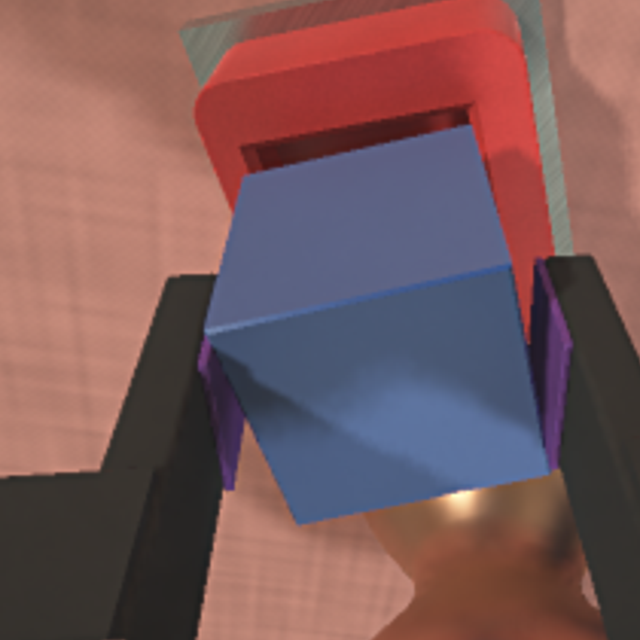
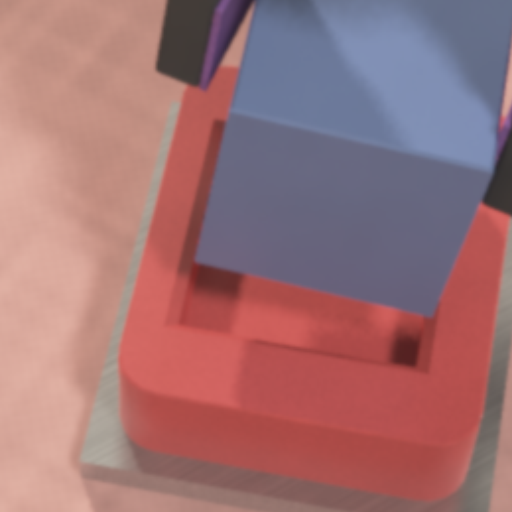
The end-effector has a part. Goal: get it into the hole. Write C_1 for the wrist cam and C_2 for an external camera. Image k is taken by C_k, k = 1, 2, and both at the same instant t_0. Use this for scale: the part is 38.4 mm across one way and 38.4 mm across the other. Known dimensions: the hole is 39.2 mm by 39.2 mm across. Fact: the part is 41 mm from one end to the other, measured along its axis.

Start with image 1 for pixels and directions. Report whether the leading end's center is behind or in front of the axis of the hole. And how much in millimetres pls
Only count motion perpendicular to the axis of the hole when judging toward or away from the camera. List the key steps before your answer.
Image 1: leading end at x=384, y=244, hole at x=384, y=225
Image 2: leading end at x=331, y=194, hole at x=316, y=241
Let g be the gap along the axis, d the offset away from image 1's camera, and s the offset to the right in image 1
s ≈ 0.4 mm
In image 1 it looks 3.2 mm out along the axis: 0.55 g + 0.84 d = 3.2
In image 2 it looks 7.8 mm out along the axis: 0.56 g - 0.76 d - 0.33 s = 7.8
Solving: g = 10.2 mm, d = -2.9 mm
Answer: in front, 2.9 mm

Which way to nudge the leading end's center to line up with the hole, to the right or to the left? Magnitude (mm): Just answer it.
left, 0.4 mm

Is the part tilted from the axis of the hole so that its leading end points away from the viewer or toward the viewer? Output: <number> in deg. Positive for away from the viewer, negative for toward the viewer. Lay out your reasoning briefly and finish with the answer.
If it were straight, the part would be seen about 35° from end-on
It's seen about 33° from end-on
Its tail end leans 35 - 33 = 2° toward the viewer, so its leading end points away from the viewer
Answer: 2

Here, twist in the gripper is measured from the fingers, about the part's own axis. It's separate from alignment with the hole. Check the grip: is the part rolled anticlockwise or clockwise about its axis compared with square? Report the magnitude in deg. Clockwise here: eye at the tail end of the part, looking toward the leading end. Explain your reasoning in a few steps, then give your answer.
Across its leading end, its midline runs from x=282, y=266 to x=487, y=221
Square in the fingers, that would run from x=277, y=249 to x=489, y=239
So it's rolled about 11° anticlockwise
Answer: anticlockwise, 11°

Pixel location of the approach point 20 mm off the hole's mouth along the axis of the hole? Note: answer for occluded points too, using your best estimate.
x=376, y=290

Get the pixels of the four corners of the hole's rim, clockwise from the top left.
x=252, y=153, x=467, y=114, x=503, y=290, x=315, y=319

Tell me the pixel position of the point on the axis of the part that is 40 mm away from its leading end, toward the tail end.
x=392, y=404

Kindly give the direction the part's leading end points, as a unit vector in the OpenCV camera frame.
[-0.07, -0.54, 0.84]

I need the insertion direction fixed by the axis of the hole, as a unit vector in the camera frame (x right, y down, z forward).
[0.03, -0.56, 0.83]

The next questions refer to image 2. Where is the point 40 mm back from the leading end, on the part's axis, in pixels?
x=379, y=42

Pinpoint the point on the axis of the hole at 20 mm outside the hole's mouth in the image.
x=325, y=170

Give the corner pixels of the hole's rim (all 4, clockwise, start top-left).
x=222, y=129, x=449, y=167, x=418, y=361, x=178, y=318

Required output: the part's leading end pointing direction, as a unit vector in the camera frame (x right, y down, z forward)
[-0.09, 0.54, 0.84]

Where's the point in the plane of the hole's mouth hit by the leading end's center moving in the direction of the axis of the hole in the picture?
x=327, y=229

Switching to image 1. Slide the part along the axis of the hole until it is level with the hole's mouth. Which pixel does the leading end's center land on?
x=388, y=213

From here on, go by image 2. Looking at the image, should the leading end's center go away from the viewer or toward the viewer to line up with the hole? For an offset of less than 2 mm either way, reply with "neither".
toward

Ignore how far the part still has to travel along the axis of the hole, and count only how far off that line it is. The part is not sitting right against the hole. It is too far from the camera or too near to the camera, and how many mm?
Too far from the camera, by 2.5 mm.
